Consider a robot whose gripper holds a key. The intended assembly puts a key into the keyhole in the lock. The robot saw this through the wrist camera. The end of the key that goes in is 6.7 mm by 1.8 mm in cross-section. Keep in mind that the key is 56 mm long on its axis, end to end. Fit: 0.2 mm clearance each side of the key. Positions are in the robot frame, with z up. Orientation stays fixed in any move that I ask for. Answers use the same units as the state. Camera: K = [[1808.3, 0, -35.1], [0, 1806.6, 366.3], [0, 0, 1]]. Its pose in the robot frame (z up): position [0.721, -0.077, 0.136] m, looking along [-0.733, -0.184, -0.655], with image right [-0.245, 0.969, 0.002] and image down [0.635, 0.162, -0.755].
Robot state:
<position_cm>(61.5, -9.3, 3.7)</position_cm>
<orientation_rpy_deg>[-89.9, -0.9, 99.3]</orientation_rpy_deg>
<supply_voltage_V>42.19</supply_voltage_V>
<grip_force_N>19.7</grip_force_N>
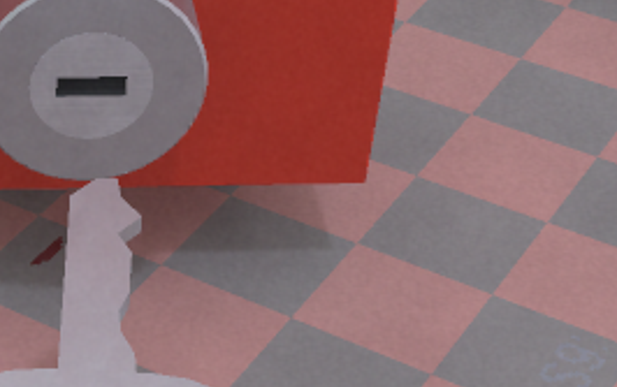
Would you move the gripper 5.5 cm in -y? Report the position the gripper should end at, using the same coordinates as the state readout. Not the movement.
(61.5, -14.8, 3.7)

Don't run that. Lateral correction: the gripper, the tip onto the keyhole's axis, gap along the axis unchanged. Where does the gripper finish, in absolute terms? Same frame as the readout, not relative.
(61.5, -9.3, 3.7)
